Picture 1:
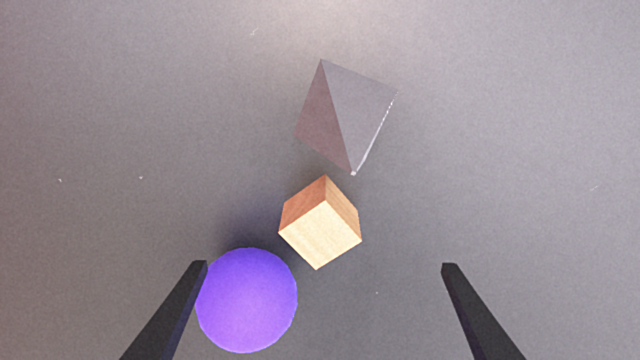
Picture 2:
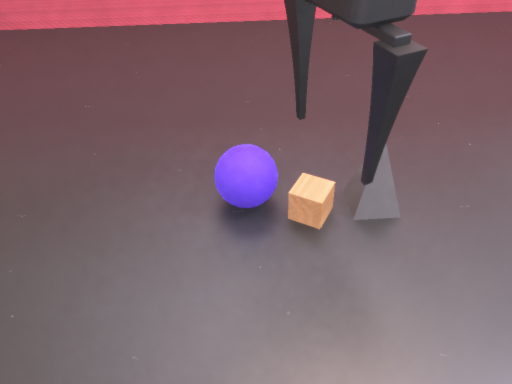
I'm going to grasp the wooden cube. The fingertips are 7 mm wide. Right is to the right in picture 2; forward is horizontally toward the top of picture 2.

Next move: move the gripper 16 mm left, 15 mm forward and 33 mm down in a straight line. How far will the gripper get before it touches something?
All the way
